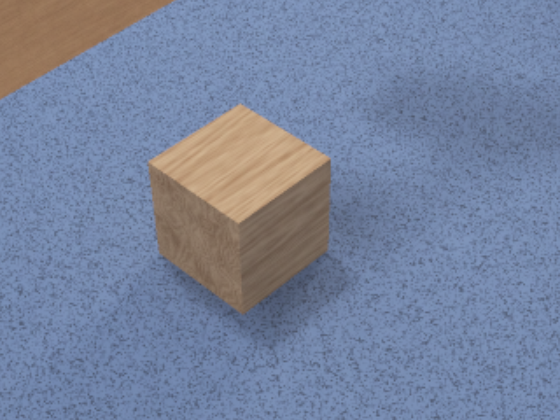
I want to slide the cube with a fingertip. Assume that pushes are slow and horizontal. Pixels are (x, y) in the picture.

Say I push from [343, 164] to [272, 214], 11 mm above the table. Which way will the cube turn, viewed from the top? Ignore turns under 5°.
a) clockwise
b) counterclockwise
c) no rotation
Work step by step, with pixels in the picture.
In the picture, it goes mostly left.
The center of mass is at [241, 207]. Projected to the push's height, it's at [242, 236].
The push's line passes through the center of mass.
Pushing left, through the center of mass, slides it with almost no turn.
Answer: c
